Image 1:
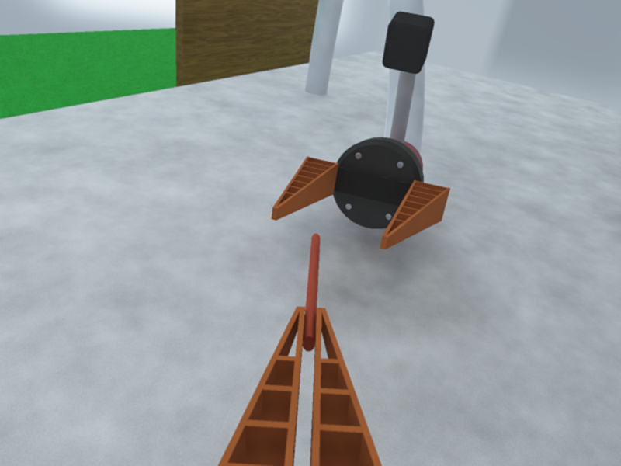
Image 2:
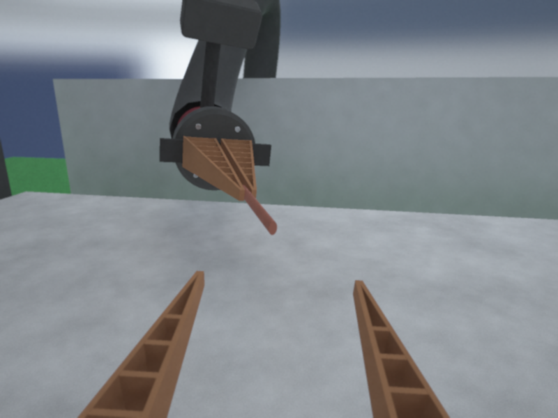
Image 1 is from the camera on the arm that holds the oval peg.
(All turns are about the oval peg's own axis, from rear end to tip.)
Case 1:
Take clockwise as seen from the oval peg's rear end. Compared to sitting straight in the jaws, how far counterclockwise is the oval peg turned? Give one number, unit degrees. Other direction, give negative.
0
